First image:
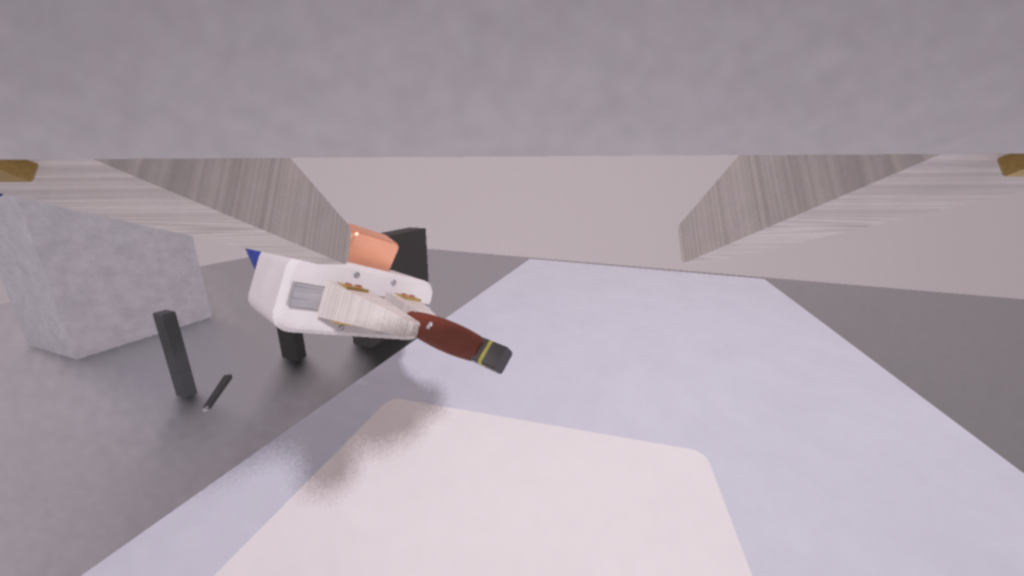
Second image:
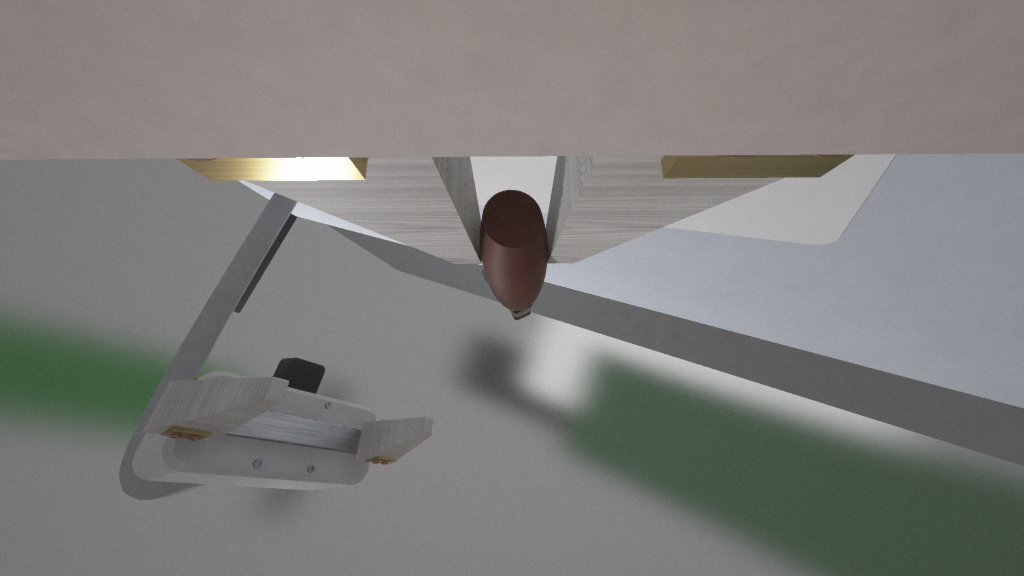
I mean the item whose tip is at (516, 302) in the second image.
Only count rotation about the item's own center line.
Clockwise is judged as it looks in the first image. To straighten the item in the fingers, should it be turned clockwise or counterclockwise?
Counterclockwise
